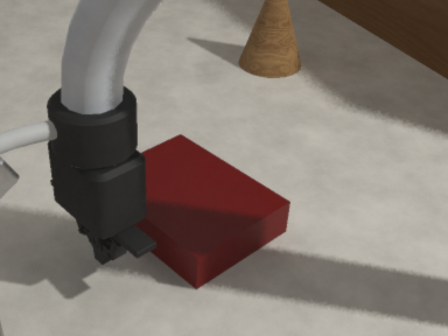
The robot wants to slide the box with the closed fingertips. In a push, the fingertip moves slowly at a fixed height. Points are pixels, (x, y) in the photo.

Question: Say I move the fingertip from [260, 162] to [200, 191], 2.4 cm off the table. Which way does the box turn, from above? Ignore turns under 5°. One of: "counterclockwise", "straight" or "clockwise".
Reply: straight
